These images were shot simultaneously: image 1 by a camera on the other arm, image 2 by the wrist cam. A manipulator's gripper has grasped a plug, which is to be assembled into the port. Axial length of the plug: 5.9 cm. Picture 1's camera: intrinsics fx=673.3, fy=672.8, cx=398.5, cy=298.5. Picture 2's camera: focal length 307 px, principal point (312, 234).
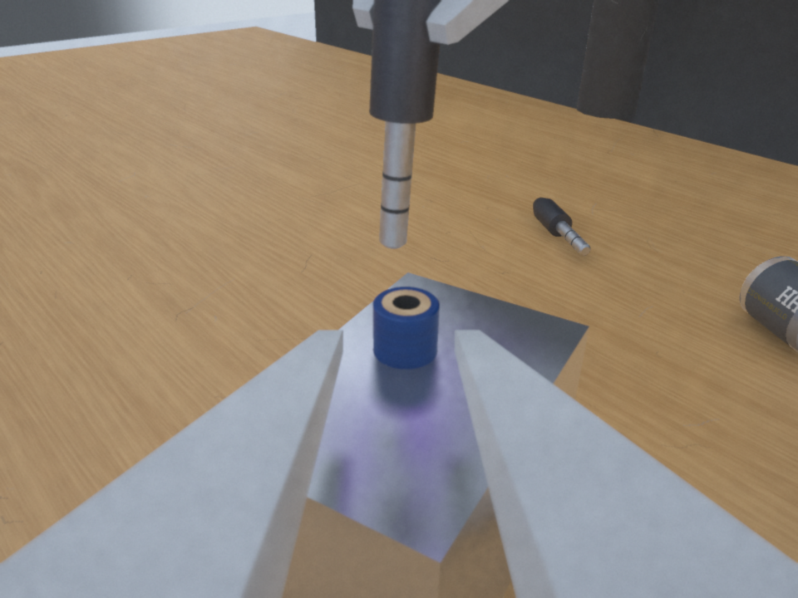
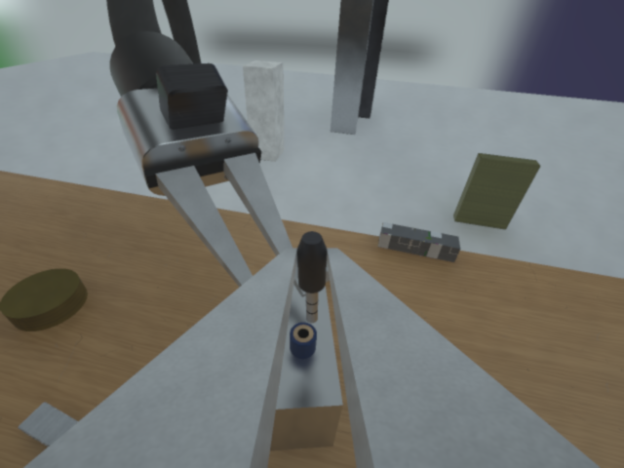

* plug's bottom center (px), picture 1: (392, 244)
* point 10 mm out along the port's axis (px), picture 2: (303, 322)

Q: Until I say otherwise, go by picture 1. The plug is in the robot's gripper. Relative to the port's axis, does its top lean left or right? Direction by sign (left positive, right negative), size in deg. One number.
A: -2.9
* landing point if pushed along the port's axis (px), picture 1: (392, 296)
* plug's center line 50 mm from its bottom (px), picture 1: (408, 9)

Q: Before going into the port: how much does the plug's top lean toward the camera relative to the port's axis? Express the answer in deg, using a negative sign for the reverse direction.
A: 0.1
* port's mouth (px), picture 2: (303, 333)

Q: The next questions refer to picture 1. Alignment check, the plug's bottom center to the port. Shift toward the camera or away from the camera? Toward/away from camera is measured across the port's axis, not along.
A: toward

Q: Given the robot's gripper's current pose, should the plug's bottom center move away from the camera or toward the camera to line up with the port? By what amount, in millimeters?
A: toward, 3 mm
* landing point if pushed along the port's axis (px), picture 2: (310, 334)
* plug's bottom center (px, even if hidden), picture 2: (311, 319)
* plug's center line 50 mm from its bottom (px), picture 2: (311, 252)
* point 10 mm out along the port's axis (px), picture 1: (407, 265)
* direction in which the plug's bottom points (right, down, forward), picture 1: [-0.06, 0.85, 0.52]
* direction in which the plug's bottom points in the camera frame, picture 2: [0.00, 0.77, 0.64]
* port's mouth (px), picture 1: (406, 302)
